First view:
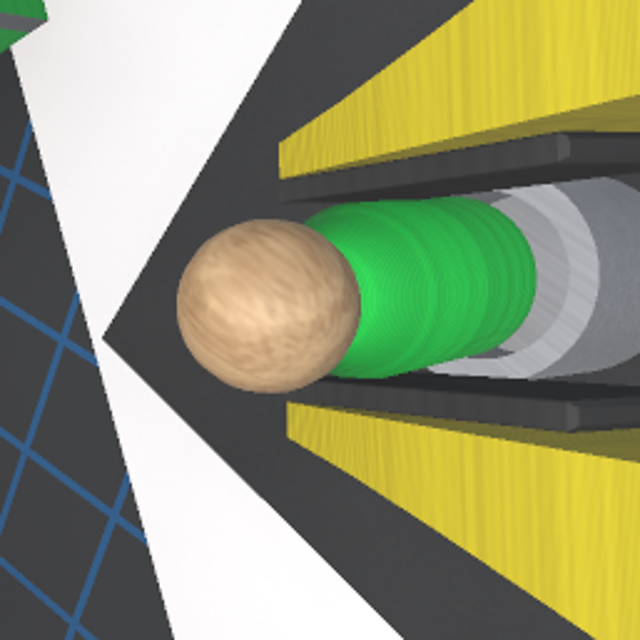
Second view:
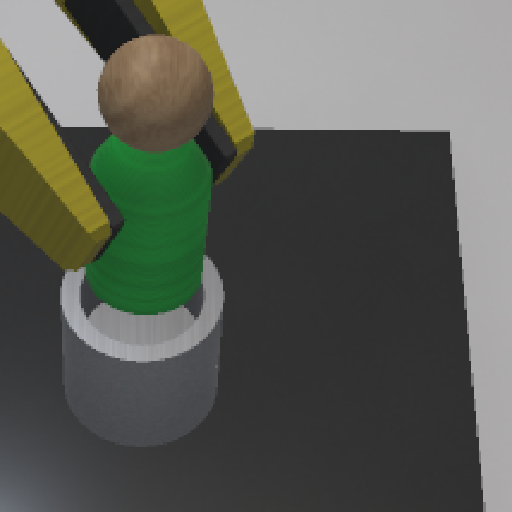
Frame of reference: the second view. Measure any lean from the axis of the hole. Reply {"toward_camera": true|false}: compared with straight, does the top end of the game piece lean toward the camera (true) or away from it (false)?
{"toward_camera": false}
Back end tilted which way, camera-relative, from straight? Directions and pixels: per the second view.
Away from the camera.
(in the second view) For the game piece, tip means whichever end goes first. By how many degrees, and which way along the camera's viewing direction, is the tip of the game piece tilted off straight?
3.5° toward the camera
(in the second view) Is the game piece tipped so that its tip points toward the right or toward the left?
Its tip points toward the left.
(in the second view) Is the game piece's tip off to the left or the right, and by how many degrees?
The left, 1.8°
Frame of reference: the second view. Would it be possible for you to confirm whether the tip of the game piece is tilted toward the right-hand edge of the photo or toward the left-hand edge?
It is tilted toward the left-hand edge.
